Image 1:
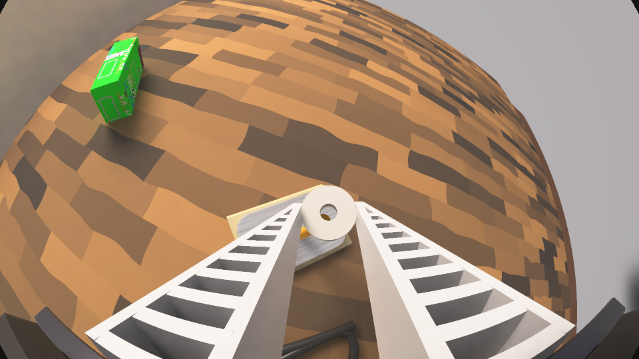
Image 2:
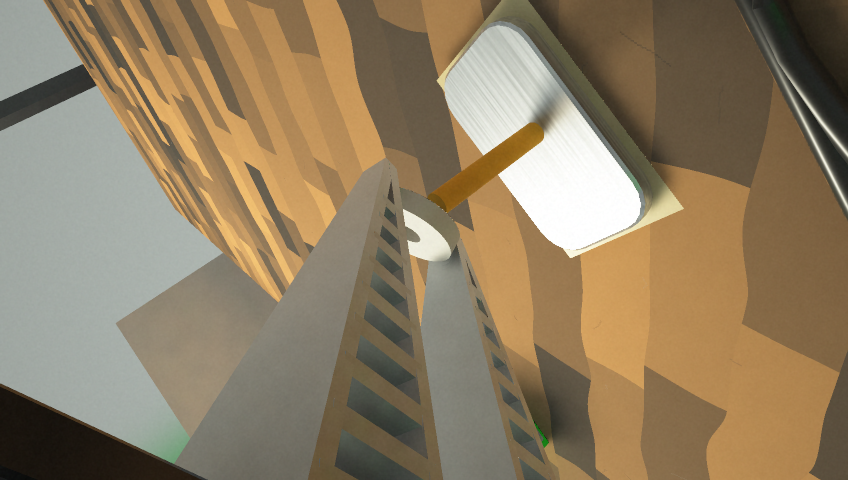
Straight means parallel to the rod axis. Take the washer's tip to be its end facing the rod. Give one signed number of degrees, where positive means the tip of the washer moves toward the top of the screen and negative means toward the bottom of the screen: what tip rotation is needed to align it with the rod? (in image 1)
-3.5

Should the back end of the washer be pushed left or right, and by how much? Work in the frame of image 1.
Right, 21.7°

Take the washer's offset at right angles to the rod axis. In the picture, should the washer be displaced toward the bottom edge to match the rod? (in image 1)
Yes

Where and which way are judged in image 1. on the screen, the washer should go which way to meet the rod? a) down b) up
a

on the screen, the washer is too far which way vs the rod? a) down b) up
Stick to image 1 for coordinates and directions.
b
